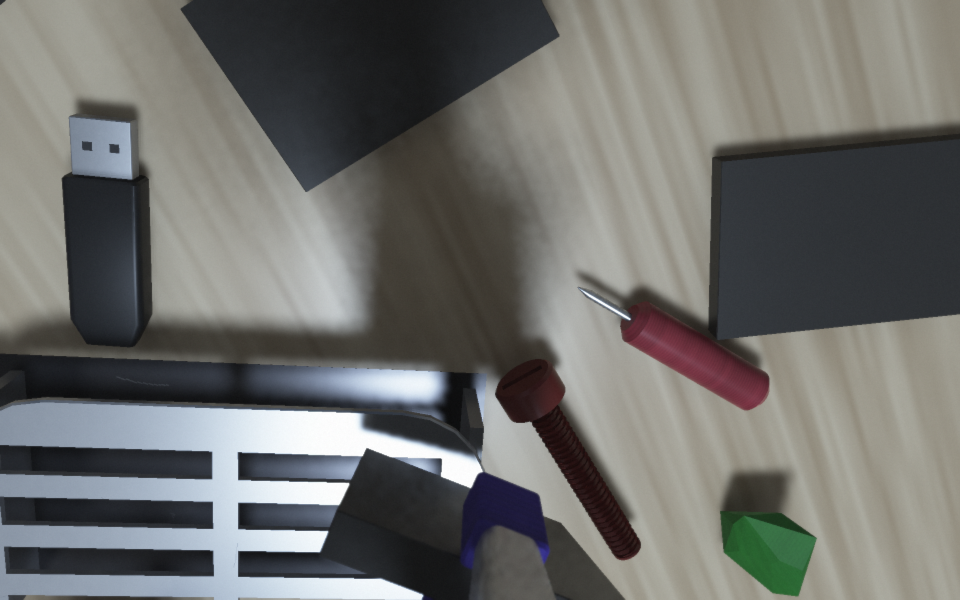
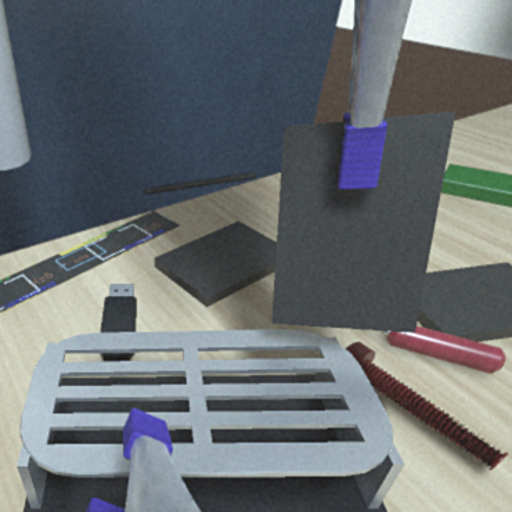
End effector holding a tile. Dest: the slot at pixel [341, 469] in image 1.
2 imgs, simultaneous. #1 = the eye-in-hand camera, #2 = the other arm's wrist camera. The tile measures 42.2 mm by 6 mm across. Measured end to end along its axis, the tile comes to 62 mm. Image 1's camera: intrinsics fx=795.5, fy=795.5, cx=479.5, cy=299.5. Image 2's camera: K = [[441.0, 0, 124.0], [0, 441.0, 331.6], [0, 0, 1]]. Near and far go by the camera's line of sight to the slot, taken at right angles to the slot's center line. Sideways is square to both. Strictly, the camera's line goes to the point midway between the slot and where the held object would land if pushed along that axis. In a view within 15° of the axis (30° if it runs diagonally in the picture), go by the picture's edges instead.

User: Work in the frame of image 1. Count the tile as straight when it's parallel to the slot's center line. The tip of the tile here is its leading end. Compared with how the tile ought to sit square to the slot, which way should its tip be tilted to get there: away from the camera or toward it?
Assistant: Toward it
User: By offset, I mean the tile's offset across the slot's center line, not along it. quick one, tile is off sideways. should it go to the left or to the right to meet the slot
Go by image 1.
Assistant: to the left
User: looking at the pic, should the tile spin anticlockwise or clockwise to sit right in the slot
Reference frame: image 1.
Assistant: anticlockwise
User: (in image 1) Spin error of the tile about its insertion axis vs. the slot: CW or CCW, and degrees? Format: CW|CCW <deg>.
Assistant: CW 19
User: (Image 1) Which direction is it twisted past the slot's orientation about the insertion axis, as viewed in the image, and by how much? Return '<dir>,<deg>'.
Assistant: clockwise,19
